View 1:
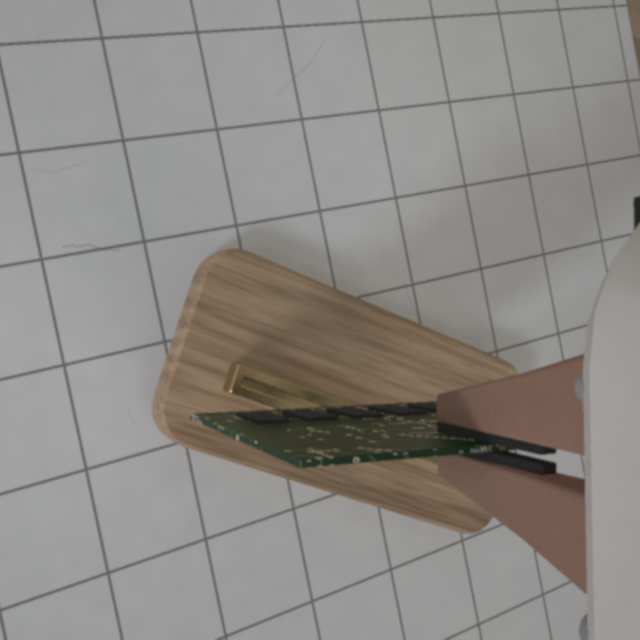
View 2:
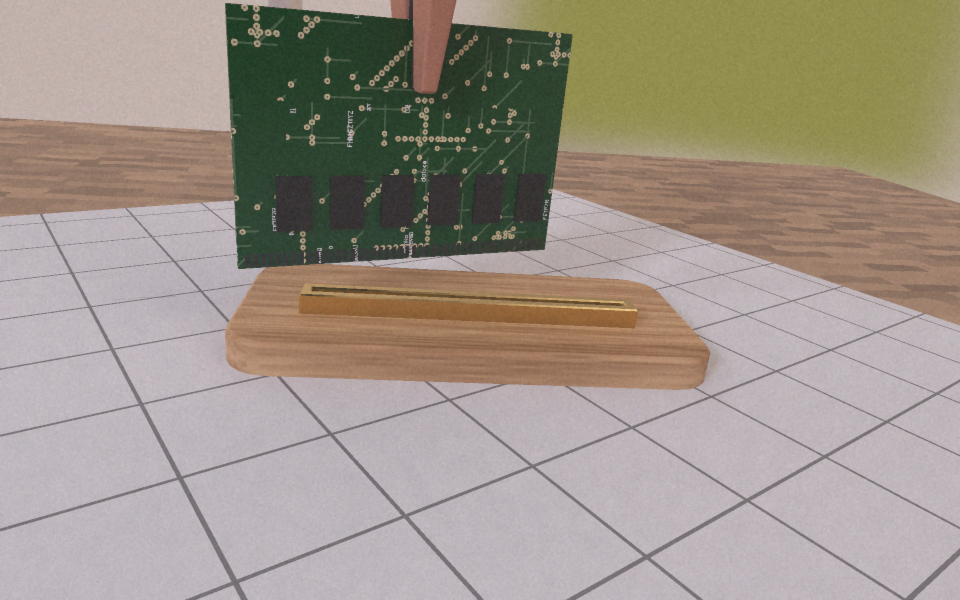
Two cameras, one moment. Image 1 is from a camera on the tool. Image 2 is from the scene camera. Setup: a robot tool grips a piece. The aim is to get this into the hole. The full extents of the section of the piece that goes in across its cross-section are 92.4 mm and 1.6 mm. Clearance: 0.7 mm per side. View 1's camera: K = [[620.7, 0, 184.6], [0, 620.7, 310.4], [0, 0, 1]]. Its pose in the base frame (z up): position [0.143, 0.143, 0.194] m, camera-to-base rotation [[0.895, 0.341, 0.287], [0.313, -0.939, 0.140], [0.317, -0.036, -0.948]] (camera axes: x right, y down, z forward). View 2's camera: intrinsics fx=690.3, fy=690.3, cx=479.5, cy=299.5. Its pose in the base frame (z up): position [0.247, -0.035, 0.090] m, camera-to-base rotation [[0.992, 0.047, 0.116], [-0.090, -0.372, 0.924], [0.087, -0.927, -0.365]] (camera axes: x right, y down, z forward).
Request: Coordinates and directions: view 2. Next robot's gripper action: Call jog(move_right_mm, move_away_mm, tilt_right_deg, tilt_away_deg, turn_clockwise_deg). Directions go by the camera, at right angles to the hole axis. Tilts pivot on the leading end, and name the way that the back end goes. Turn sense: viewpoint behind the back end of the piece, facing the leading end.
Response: jog(20.4, 0.8, 0, 1, 20)
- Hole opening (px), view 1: (365, 424)
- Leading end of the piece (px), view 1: (332, 408)
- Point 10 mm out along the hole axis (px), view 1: (383, 428)
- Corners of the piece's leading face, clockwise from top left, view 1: (197, 413), (449, 400), (449, 405), (197, 418)
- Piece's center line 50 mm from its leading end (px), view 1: (449, 436)
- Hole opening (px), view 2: (472, 296)
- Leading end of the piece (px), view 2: (405, 257)
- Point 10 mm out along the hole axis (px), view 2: (475, 264)
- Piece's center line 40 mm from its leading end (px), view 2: (412, 116)
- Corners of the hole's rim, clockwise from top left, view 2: (316, 287), (619, 301), (622, 305), (315, 290)
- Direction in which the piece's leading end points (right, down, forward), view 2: [-0.09, 0.92, 0.38]
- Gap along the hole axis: 10.9 mm
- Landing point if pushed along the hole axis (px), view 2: (403, 292)
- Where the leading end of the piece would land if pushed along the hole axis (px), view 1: (314, 405)
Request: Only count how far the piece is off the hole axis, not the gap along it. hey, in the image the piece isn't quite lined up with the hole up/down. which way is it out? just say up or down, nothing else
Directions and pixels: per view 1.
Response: up
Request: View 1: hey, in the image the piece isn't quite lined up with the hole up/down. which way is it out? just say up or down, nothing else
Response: up
